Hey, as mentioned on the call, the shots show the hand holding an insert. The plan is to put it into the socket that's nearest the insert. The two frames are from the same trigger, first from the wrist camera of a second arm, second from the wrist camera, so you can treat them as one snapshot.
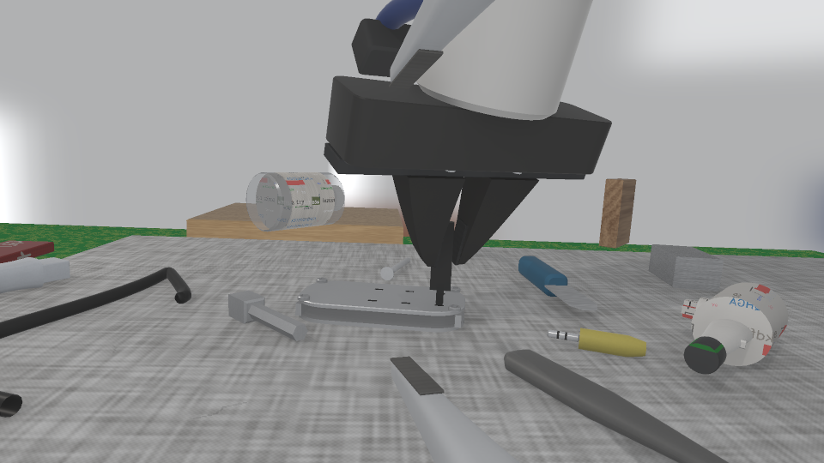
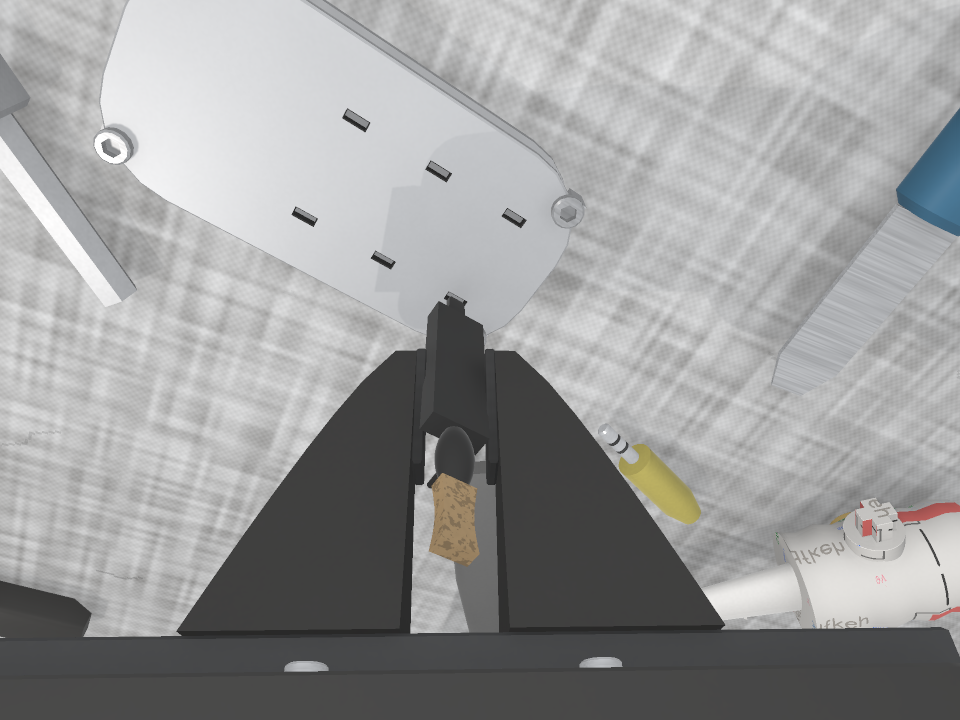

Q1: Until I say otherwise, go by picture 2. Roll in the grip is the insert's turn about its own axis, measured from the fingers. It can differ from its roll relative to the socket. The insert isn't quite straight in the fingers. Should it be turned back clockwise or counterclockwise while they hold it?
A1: It should be turned back counterclockwise, 31.9 degrees.
